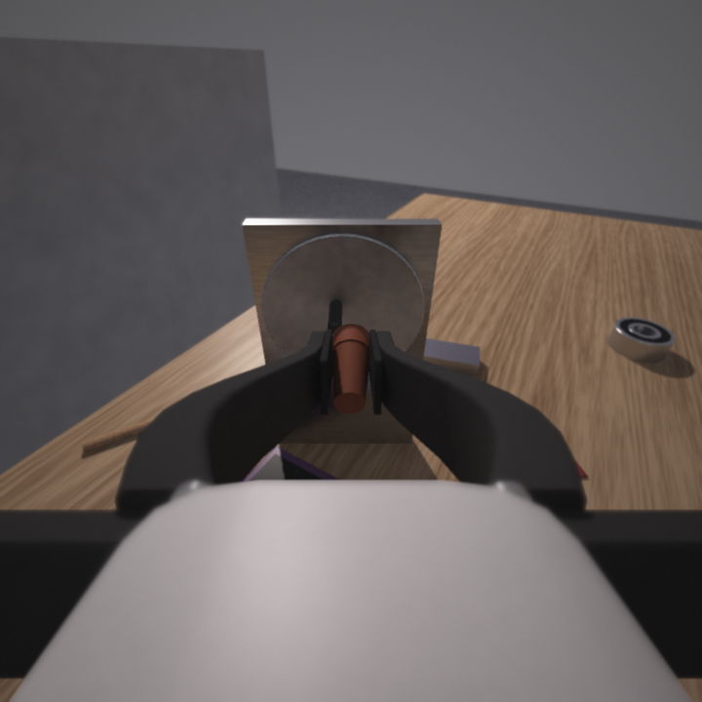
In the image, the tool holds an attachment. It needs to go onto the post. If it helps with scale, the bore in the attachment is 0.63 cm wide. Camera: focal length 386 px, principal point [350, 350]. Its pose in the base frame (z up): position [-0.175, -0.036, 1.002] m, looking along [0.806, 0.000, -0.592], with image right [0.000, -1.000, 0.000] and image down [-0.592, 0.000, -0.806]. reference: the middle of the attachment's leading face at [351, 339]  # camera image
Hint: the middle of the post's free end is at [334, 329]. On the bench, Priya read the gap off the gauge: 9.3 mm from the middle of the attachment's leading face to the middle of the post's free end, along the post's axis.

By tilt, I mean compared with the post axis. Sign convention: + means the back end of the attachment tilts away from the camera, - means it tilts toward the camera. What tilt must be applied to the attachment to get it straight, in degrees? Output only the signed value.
-4
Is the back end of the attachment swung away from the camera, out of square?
Yes
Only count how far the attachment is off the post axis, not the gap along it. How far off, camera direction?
1.9 mm too close to the camera.
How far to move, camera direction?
1.9 mm away from the camera.
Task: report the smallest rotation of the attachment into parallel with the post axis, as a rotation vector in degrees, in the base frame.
[0, 4, 1]
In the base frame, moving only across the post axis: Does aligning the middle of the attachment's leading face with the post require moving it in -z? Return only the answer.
Yes
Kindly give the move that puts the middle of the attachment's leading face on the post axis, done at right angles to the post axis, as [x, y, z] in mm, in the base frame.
[0.0, 6.9, -1.7]
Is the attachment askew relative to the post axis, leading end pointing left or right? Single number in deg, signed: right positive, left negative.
1
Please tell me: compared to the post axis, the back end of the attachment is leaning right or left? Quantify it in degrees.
Left, 1°
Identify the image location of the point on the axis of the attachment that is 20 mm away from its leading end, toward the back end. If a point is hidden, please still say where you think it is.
[350, 374]
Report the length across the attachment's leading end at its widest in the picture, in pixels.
39 px
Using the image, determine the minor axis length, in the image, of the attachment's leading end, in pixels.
30 px
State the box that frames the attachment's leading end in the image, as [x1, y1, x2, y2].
[332, 323, 370, 353]
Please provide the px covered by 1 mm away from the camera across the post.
2.0
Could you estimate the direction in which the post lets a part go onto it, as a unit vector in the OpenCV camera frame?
[0.00, -0.59, 0.81]
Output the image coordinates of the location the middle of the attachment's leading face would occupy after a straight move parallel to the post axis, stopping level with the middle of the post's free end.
[351, 326]
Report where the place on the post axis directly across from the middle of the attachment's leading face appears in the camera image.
[333, 342]
